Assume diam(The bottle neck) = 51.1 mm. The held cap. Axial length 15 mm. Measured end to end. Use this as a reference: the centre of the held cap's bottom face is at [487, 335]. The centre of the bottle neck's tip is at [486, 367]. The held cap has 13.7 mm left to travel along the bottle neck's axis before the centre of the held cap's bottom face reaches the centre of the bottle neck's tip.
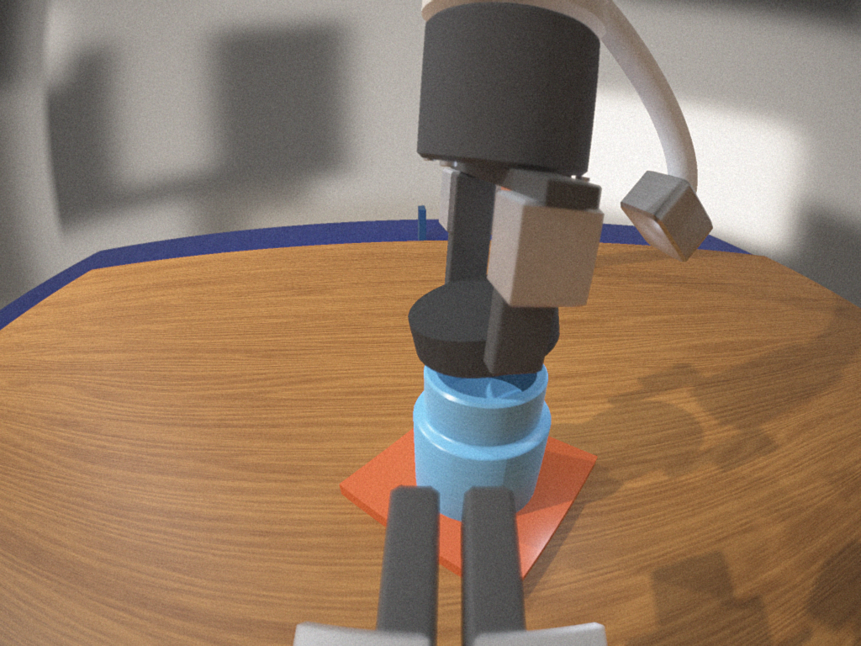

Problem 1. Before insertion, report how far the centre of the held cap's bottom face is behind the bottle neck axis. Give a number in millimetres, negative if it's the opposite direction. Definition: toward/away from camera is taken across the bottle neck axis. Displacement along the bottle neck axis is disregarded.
1.8
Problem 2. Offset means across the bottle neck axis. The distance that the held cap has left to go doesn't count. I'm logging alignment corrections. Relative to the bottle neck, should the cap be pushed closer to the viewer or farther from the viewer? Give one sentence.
It should be pushed closer to the viewer.
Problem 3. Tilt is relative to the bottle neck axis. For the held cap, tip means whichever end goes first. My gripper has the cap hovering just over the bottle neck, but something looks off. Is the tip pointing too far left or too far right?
Too far right.
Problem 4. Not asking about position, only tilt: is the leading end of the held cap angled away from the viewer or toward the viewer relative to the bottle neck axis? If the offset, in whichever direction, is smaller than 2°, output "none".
Away
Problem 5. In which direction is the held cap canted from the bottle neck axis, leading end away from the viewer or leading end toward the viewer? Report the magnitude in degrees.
3° away
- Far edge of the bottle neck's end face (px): [488, 339]
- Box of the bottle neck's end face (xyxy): [426, 338, 546, 404]
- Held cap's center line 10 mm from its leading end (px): [483, 313]
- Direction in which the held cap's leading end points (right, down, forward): [0.19, 0.87, 0.46]
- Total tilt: 11°
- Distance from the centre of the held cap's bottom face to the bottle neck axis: 1.9 mm
